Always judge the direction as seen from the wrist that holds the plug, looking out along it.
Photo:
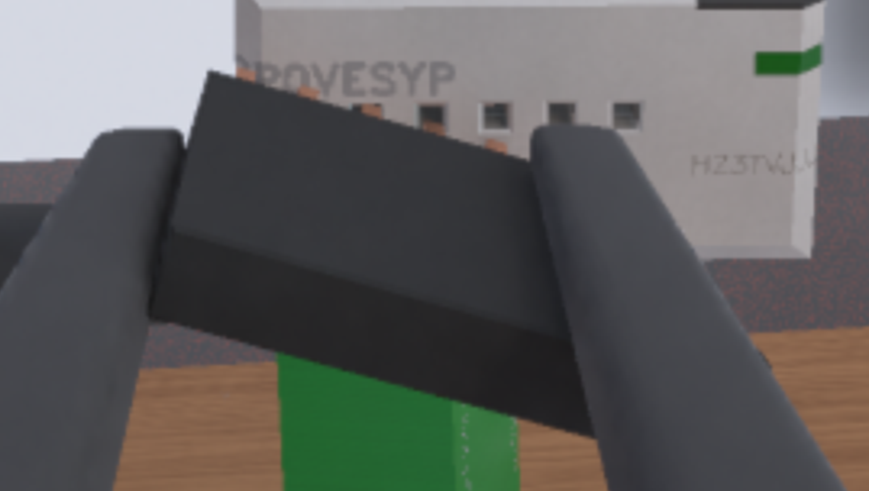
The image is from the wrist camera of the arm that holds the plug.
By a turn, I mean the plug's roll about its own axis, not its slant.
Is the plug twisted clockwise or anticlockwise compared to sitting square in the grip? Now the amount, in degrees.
17 deg clockwise
